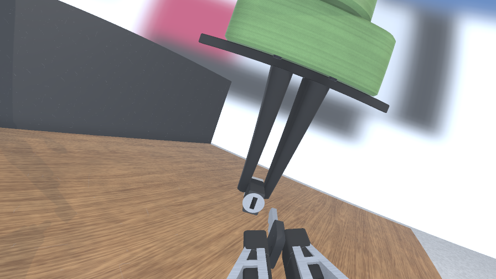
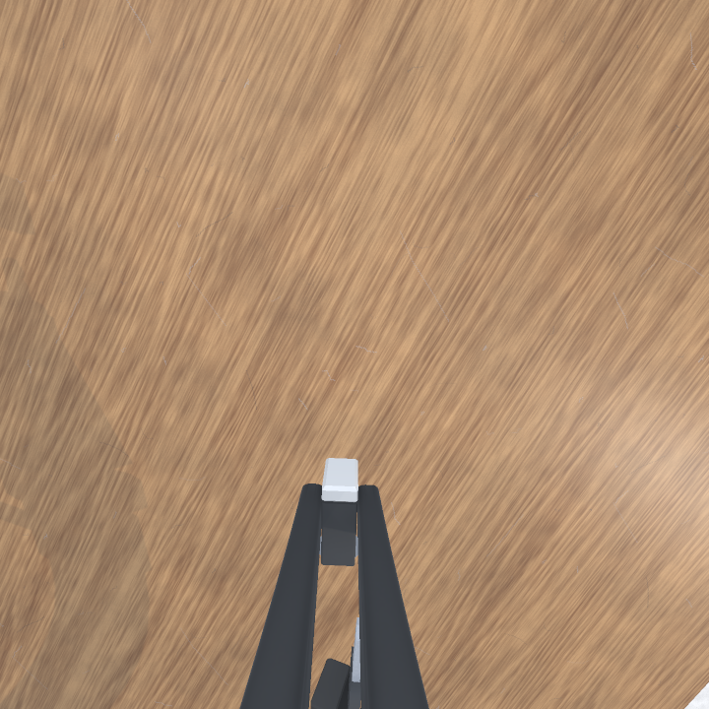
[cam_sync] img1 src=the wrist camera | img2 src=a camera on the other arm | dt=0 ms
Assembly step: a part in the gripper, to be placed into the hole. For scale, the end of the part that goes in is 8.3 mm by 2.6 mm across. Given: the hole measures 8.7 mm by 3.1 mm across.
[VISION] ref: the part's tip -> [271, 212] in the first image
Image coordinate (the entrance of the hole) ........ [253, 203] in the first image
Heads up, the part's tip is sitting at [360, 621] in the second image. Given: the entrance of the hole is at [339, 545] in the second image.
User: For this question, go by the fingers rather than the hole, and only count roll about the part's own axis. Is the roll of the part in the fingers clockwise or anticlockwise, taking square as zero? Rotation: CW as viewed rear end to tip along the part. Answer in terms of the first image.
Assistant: Clockwise
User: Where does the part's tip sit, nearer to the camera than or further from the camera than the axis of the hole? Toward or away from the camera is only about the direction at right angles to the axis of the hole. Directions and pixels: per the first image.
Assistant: Nearer
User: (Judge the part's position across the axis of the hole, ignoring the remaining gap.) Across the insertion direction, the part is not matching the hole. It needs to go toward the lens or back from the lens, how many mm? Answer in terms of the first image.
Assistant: Back from the lens, 5 mm.
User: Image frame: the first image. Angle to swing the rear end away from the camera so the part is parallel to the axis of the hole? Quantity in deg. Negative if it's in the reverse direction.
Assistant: 1
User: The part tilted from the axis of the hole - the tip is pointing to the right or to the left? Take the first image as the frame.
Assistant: Right
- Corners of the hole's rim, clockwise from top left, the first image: [253, 196], [257, 198], [253, 209], [249, 208]
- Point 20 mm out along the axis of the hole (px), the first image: [253, 218]
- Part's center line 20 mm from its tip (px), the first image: [273, 231]
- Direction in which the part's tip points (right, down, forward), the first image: [0.06, -0.19, 0.98]
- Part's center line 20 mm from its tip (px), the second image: [356, 664]
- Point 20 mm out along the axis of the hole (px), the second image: [337, 592]
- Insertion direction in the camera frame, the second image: [0.03, -0.95, -0.30]
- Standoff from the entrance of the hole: 0.022 m
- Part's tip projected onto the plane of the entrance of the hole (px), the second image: [363, 567]
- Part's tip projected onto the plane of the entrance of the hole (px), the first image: [269, 195]
